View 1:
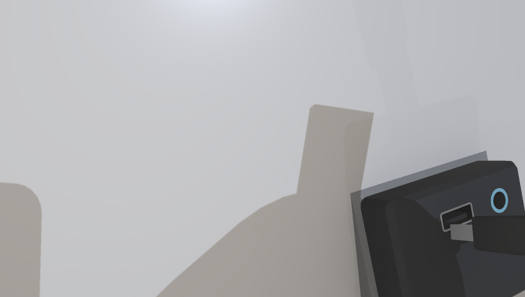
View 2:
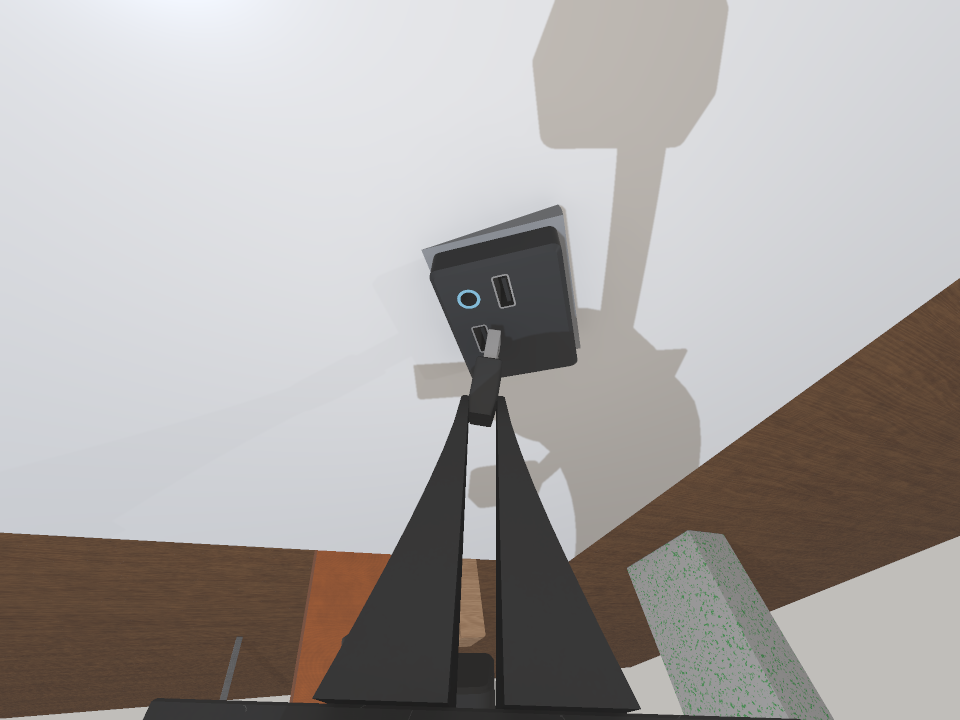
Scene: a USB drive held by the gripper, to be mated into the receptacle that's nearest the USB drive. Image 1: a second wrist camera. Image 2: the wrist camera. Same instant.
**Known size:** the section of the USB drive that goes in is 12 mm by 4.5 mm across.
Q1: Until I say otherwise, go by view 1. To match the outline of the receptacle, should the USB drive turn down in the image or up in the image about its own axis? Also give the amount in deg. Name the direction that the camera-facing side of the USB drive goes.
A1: Down, 16.0 degrees
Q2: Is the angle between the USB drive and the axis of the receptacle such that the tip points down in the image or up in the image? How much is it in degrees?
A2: Down, 5.8 degrees
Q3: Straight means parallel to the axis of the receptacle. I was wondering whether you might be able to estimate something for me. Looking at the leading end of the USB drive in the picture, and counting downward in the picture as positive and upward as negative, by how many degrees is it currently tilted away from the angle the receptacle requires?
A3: +5.8°
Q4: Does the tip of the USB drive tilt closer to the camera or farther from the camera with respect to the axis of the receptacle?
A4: Farther
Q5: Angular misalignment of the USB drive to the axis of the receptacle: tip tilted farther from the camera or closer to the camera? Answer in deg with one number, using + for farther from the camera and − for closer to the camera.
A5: 18.2
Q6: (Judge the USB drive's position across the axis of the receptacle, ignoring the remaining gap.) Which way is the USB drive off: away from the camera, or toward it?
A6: away
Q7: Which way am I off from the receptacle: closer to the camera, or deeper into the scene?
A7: Deeper into the scene.
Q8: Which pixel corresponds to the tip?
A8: (469, 232)
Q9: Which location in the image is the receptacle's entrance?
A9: (457, 216)
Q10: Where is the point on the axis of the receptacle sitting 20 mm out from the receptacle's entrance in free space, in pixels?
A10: (524, 228)
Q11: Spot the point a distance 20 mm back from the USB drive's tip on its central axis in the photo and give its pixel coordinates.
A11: (519, 234)
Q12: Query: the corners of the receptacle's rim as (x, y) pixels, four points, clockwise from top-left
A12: (441, 214), (470, 203), (473, 218), (444, 230)
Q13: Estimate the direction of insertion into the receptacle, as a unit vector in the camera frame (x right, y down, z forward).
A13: [-0.37, 0.03, 0.93]
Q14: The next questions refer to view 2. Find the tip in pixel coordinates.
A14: (494, 338)
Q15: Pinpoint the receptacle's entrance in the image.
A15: (483, 338)
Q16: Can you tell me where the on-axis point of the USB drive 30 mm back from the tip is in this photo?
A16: (481, 413)
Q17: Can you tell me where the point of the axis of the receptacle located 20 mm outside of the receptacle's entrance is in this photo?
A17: (482, 377)
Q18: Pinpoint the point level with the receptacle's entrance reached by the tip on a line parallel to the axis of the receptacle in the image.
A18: (494, 334)
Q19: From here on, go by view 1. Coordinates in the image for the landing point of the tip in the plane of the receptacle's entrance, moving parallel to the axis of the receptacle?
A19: (463, 230)
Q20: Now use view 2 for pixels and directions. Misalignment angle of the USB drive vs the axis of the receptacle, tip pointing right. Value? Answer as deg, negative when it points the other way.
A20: 8.6
